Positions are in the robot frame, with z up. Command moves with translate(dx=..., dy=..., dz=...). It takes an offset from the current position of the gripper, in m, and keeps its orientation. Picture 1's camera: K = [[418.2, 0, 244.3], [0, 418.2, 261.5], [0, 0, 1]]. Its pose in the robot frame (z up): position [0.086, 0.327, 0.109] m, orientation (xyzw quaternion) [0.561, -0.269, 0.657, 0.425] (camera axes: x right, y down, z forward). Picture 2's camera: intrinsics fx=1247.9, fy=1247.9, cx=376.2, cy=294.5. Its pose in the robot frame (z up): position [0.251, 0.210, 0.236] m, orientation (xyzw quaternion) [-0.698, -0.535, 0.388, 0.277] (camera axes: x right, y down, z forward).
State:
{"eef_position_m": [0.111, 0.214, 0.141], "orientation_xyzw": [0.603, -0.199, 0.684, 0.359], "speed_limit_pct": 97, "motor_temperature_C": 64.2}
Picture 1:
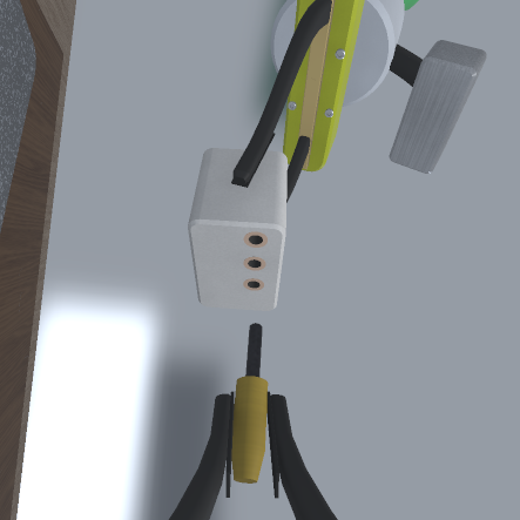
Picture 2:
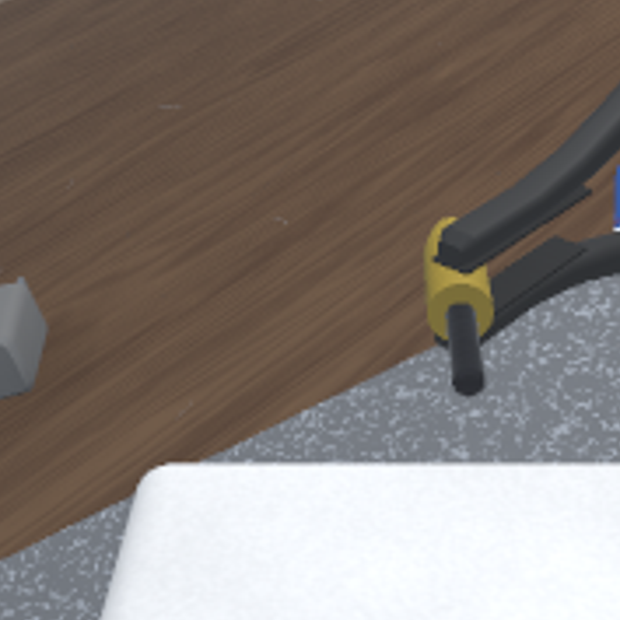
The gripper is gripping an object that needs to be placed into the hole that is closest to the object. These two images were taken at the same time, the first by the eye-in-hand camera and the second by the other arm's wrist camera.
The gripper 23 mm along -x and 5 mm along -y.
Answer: translate(dx=-0.023, dy=-0.005, dz=0.000)
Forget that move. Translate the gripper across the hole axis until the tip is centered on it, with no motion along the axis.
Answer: translate(dx=0.000, dy=-0.003, dz=-0.001)
